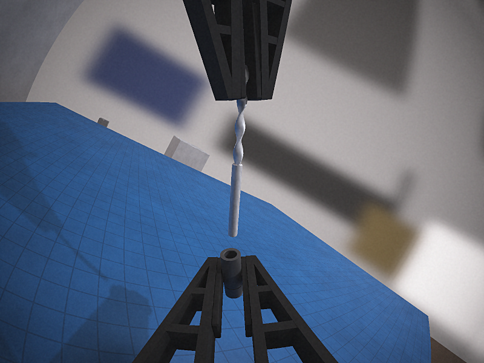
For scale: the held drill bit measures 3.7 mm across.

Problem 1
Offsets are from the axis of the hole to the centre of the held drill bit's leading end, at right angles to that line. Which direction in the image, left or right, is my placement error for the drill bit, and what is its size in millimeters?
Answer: Right, 1.5 mm

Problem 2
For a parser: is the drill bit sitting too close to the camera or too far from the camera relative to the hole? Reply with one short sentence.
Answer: It is too far from the camera.

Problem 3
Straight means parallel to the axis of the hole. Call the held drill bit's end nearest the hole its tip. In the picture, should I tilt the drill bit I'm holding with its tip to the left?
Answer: No

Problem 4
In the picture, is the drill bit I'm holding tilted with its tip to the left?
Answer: Yes

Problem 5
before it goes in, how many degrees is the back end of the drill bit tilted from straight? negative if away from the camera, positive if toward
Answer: -4°

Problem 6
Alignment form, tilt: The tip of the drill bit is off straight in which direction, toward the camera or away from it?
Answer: The tip is off straight by 4° toward the camera.
